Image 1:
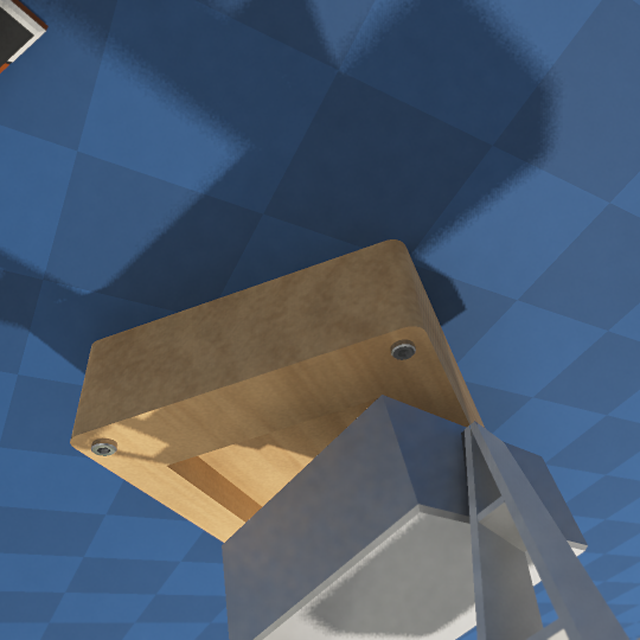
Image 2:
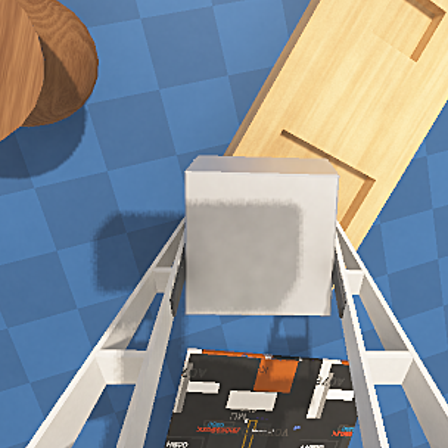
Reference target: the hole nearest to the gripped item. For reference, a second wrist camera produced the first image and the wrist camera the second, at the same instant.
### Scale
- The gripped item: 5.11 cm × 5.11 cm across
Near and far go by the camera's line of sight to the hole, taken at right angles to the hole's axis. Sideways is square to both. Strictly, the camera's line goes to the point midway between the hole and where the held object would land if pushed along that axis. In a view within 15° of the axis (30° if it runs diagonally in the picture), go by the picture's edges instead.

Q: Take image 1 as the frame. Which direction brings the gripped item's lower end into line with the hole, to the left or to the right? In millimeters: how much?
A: 15.1 mm left
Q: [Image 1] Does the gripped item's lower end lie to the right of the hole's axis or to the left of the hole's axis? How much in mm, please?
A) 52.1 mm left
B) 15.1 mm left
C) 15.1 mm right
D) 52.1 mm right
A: C
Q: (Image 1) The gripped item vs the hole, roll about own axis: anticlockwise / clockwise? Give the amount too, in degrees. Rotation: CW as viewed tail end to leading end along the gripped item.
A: 27.9 degrees anticlockwise
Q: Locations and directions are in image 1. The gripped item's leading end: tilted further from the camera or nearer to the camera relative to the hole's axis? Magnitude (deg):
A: 4.4 degrees further
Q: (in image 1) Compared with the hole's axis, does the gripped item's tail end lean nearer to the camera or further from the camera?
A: nearer
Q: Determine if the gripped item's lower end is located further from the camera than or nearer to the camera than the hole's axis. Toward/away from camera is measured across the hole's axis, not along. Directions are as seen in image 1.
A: nearer
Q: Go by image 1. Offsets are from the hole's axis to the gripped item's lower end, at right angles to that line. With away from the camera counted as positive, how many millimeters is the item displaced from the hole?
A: -14.6 mm
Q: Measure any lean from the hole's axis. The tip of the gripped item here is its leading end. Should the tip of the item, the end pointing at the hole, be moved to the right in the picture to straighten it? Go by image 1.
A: Yes
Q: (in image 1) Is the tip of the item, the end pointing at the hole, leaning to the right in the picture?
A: No
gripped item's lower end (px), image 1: (389, 495)
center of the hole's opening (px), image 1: (321, 479)
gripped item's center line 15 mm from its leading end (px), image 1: (408, 559)
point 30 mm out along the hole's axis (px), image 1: (331, 605)
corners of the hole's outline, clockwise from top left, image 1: (166, 465), (386, 395), (446, 490), (273, 542)
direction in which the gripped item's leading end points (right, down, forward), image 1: [-0.29, -0.67, 0.69]
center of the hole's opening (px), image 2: (302, 204)
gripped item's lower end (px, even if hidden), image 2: (261, 217)
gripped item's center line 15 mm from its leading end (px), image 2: (260, 234)
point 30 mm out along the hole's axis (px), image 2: (322, 236)
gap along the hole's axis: 13.8 mm
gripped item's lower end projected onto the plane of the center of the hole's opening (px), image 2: (257, 204)
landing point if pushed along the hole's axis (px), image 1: (381, 440)
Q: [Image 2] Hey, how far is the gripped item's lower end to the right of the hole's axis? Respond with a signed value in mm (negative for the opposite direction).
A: -18.7
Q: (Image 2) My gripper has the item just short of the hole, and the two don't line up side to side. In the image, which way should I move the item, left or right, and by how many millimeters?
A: Right, 18.7 mm
